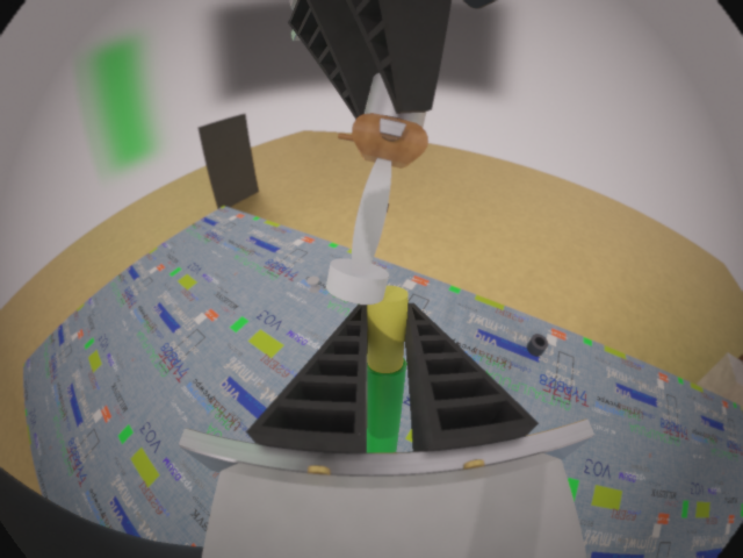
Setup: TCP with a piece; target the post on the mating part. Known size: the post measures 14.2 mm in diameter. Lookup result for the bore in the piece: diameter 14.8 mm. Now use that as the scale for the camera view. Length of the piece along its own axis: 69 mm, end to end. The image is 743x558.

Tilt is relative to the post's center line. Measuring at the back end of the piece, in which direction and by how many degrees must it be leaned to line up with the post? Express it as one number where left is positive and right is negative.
+12°
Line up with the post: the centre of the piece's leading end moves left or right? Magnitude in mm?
right, 11 mm
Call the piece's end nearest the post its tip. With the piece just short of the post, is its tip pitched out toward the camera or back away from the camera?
Out toward the camera
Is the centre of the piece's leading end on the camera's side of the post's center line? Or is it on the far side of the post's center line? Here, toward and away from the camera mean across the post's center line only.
camera's side
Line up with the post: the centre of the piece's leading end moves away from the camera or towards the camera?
away
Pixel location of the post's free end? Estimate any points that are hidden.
(388, 293)
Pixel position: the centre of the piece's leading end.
(354, 291)
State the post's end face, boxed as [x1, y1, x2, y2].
[367, 285, 408, 301]
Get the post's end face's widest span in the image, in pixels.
41 px
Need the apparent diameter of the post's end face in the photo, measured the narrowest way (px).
17 px
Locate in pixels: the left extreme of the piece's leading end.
(326, 285)
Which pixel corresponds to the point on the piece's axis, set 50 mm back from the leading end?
(389, 138)
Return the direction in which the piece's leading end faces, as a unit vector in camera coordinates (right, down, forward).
[-0.22, 0.92, 0.31]
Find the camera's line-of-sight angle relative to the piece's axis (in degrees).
68 degrees
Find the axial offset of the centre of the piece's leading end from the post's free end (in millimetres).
2 mm
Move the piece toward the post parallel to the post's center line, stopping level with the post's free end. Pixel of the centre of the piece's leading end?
(354, 298)
